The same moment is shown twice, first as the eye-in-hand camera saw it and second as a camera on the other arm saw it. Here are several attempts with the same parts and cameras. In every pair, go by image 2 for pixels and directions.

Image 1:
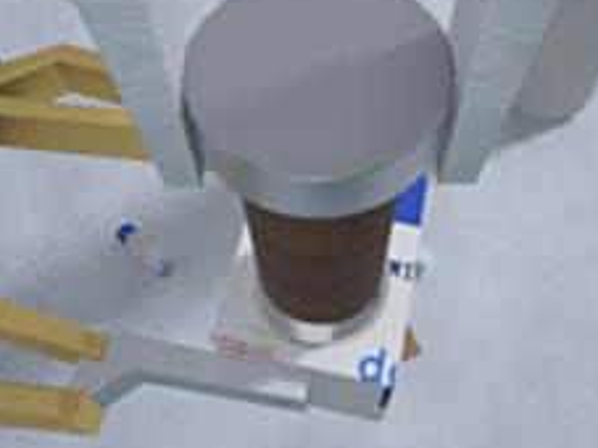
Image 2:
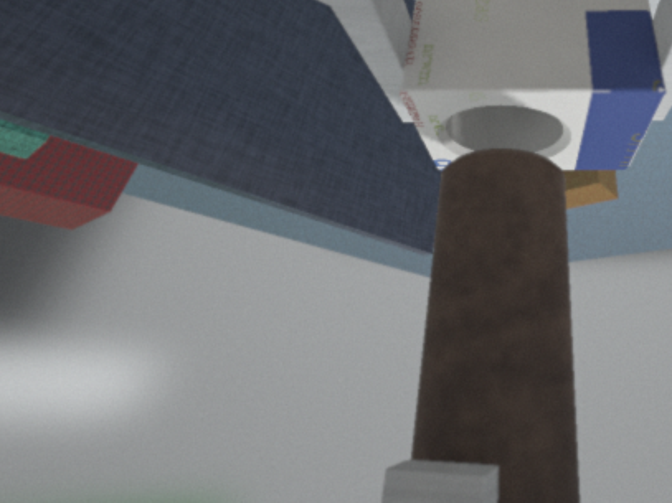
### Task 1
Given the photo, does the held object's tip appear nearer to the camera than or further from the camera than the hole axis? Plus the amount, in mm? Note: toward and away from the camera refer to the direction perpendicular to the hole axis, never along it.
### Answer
0 mm

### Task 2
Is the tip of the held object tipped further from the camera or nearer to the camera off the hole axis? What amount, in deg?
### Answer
0°

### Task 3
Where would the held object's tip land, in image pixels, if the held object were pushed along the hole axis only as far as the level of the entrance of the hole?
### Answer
(504, 138)

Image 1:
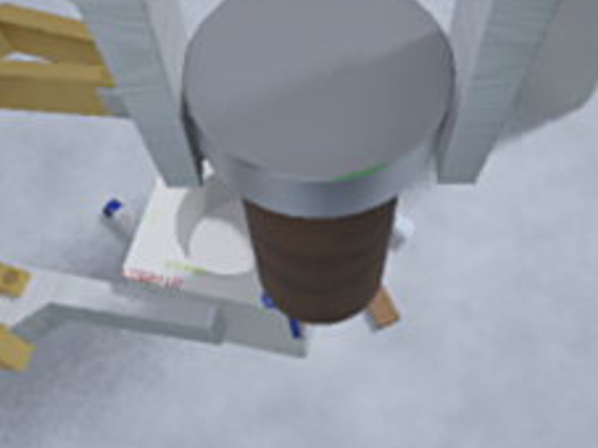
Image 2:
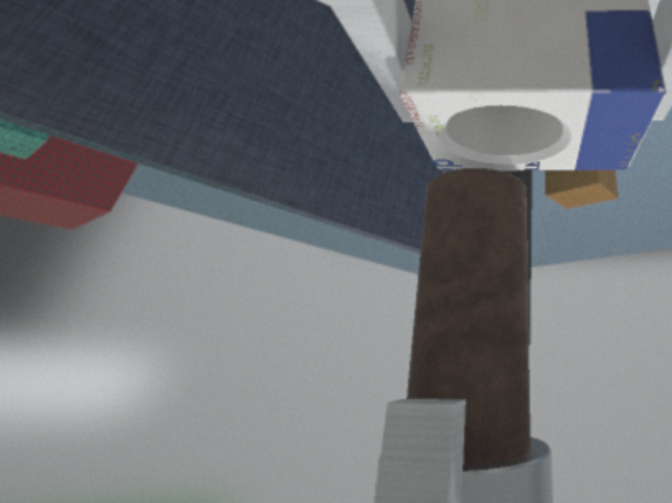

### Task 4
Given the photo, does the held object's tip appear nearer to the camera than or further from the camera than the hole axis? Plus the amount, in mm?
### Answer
27 mm further

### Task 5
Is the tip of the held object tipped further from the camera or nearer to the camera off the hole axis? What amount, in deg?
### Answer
2° nearer

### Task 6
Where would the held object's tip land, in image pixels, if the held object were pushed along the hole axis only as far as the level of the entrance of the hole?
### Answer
(477, 175)

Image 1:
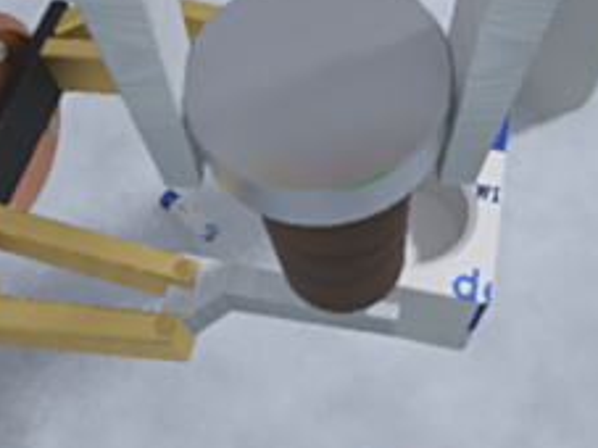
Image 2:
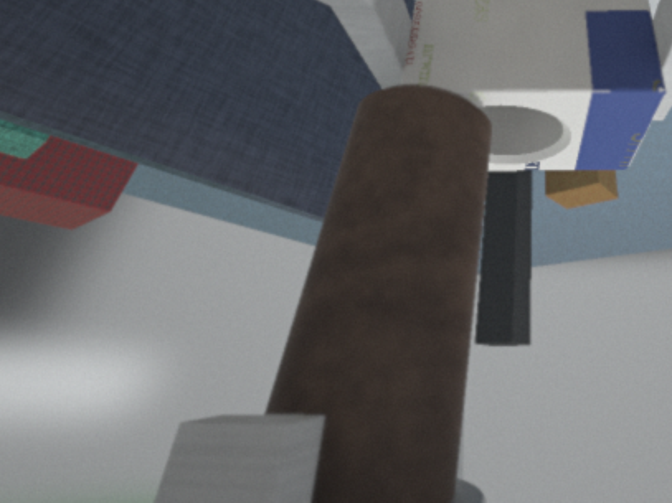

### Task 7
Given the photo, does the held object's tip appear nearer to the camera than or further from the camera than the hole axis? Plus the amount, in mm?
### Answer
11 mm nearer

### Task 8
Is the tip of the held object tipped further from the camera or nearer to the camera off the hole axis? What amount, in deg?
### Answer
2° further

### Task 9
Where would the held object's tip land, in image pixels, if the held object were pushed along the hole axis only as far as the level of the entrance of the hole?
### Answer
(428, 113)

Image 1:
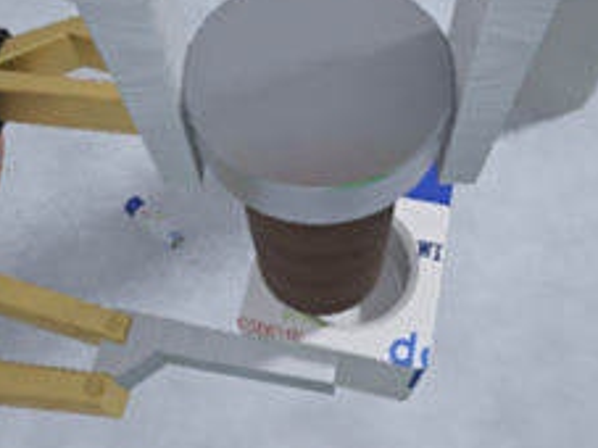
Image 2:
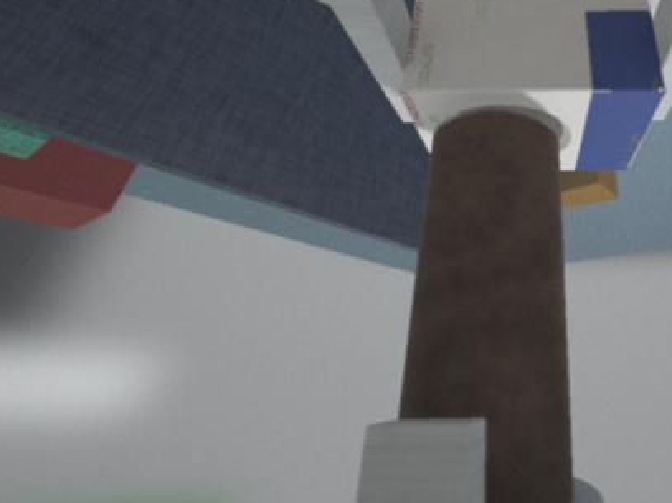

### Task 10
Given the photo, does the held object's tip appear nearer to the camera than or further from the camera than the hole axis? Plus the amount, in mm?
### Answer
7 mm nearer

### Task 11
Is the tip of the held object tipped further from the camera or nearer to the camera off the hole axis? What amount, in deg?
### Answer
0°

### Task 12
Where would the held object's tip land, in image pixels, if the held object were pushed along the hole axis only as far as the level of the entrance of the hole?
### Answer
(496, 126)

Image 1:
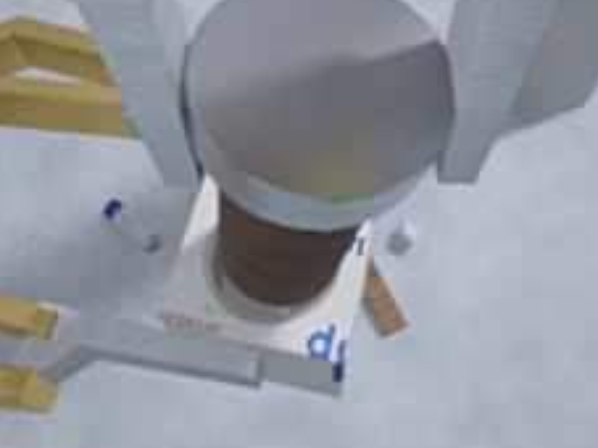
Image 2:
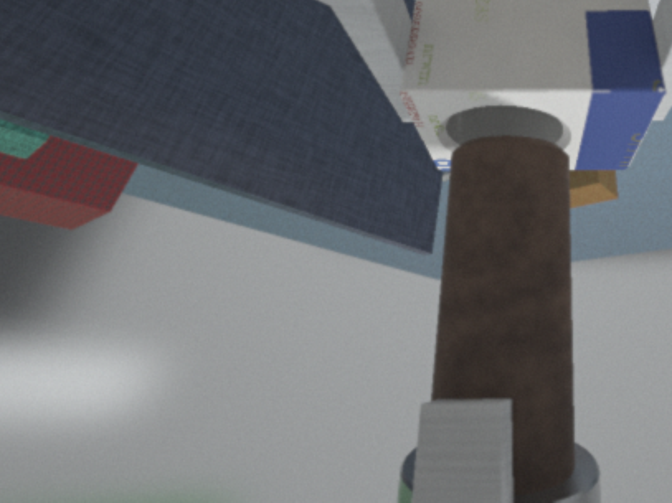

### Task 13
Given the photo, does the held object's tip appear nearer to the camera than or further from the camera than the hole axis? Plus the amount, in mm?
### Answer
2 mm further

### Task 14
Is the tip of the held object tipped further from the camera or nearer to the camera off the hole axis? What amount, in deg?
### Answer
9° nearer

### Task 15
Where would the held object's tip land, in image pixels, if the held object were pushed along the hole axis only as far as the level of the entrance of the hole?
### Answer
(511, 141)

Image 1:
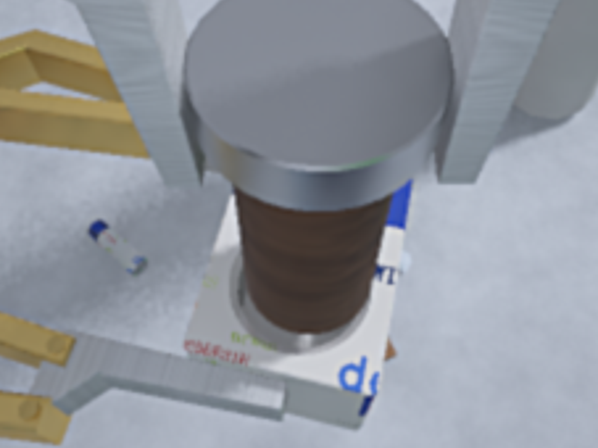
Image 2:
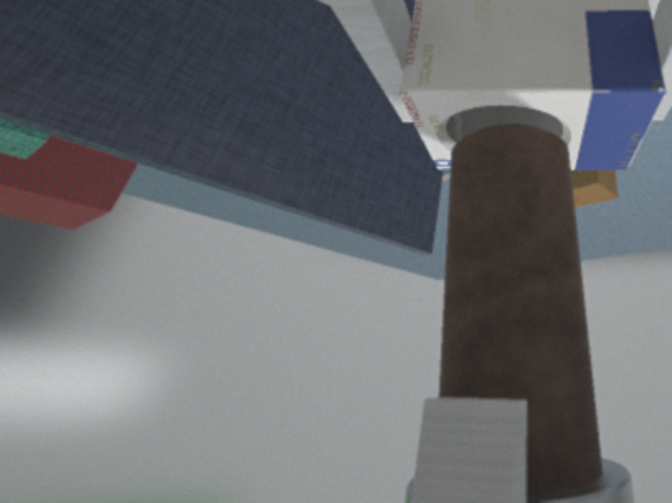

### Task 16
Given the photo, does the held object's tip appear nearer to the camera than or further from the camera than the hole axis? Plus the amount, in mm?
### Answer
2 mm further

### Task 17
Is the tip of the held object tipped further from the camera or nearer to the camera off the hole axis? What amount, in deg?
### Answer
1° further

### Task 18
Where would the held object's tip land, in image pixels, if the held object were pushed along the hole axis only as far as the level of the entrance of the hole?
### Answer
(510, 141)
